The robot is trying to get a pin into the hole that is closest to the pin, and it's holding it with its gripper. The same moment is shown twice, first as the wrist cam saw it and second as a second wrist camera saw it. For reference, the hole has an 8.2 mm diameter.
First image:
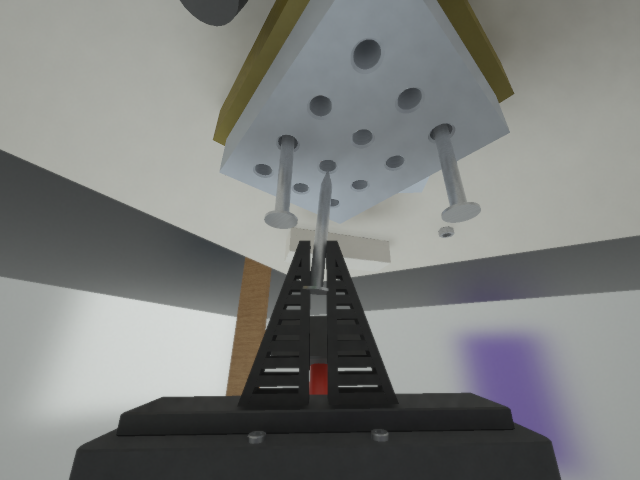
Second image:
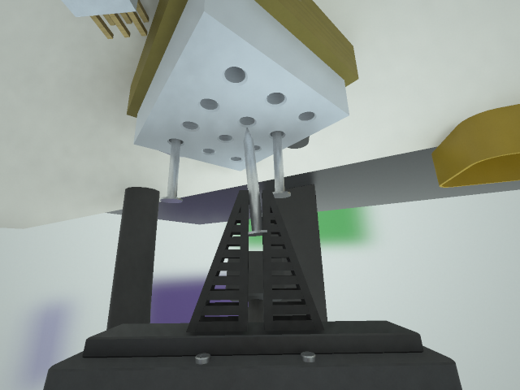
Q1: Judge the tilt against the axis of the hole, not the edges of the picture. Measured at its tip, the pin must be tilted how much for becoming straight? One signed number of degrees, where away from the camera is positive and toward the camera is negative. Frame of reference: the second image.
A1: -3°
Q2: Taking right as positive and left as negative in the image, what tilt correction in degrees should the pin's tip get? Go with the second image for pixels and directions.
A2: 5°
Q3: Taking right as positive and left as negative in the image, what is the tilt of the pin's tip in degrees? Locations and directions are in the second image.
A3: -5°
